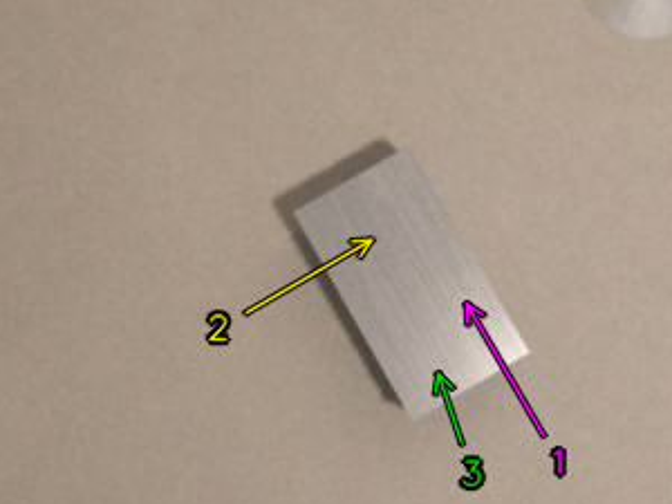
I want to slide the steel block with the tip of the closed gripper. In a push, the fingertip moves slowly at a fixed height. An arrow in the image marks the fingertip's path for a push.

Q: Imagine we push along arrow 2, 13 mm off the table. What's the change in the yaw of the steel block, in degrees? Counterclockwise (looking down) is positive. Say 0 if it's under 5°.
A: -37
